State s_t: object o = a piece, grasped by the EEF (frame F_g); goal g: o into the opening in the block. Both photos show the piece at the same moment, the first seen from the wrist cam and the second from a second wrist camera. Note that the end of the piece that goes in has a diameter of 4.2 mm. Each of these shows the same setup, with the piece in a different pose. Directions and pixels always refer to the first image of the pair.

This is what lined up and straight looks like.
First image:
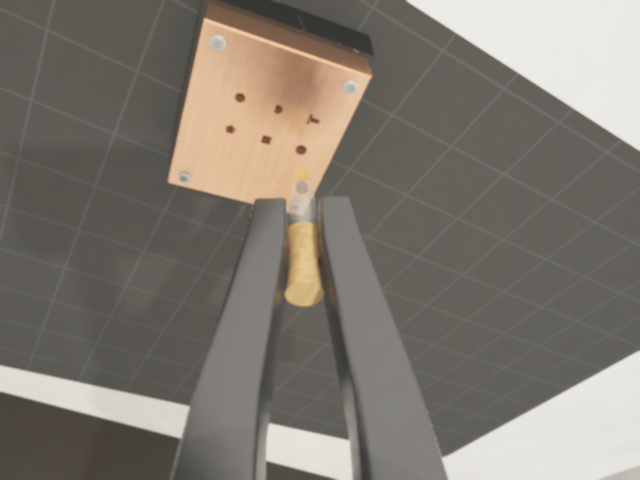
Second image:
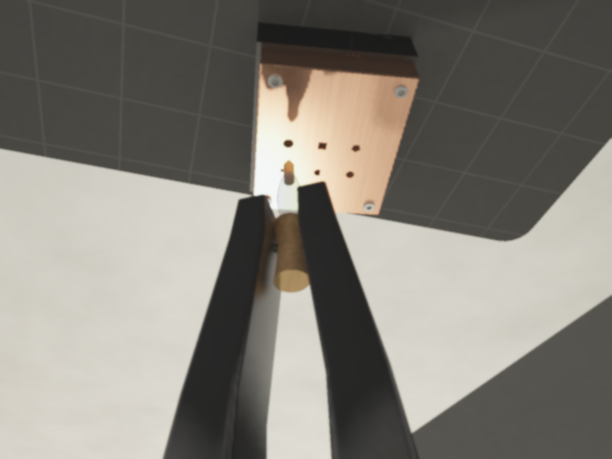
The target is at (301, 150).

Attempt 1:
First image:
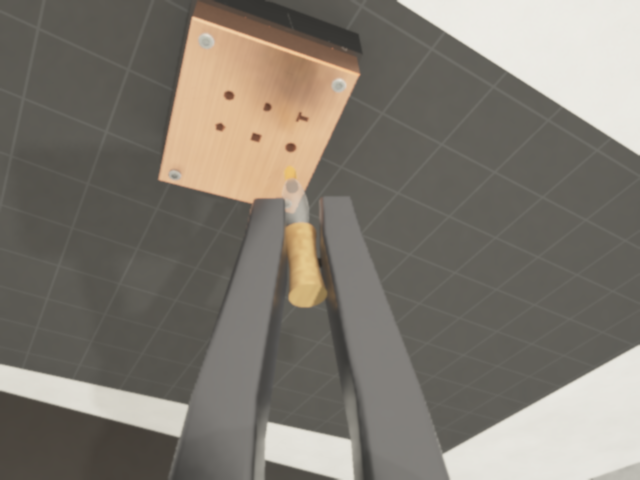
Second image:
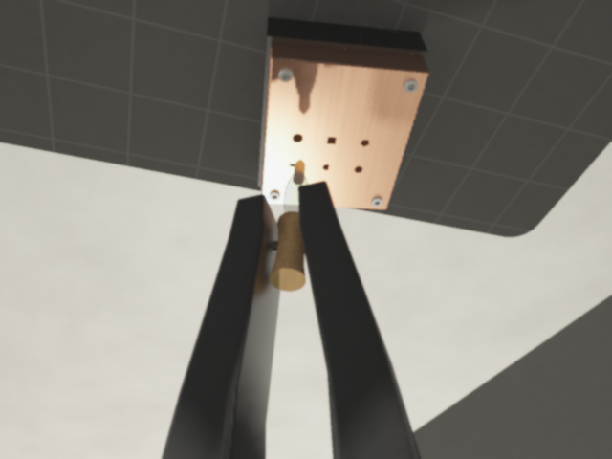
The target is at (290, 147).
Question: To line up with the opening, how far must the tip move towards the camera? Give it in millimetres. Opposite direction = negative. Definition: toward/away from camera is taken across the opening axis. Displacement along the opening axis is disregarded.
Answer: -1

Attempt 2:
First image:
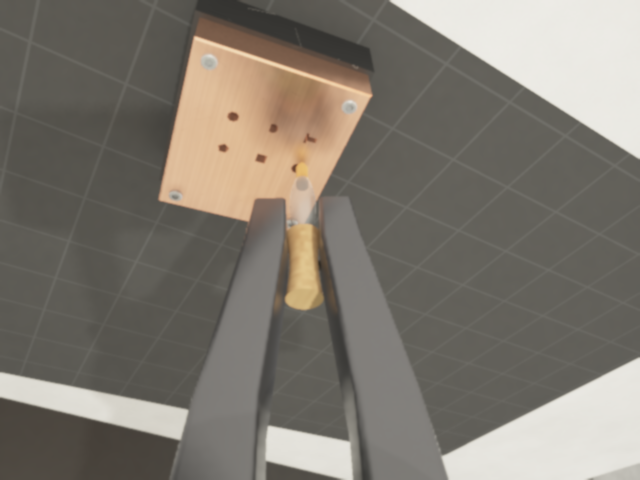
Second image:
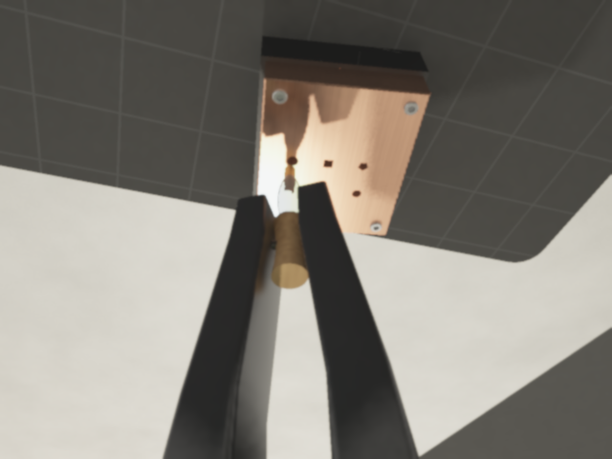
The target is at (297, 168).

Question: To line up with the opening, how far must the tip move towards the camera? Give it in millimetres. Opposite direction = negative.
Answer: -2

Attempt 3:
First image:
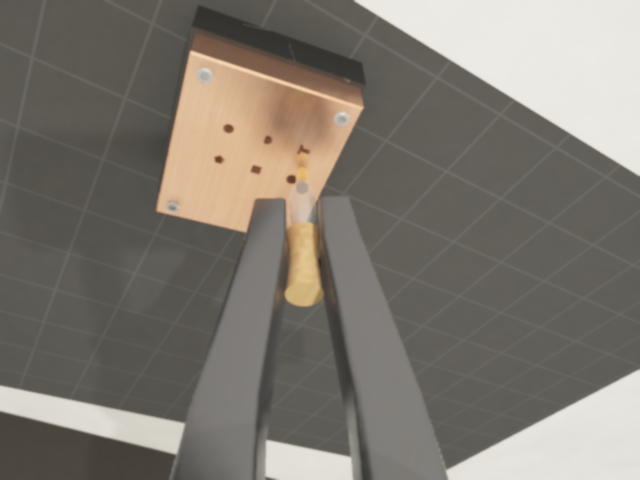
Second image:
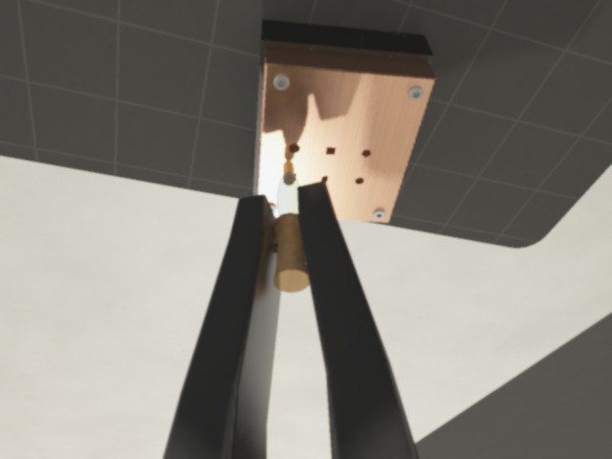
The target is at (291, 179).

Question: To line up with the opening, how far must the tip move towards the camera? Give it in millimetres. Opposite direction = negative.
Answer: -5
